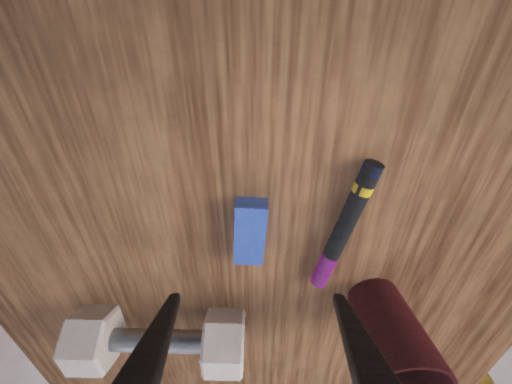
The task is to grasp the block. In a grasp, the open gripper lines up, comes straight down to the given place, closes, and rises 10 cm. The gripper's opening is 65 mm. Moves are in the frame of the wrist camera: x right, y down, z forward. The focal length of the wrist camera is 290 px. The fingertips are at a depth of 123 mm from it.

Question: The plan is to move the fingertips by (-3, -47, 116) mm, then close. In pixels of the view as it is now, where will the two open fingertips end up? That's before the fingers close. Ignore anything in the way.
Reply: (212, 189) and (291, 189)

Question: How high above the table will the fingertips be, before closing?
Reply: 6 mm

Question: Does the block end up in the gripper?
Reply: No.

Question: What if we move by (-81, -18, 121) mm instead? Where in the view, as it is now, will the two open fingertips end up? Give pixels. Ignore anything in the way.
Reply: (121, 223) and (198, 223)

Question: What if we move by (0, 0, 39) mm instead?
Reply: (198, 271) and (314, 271)
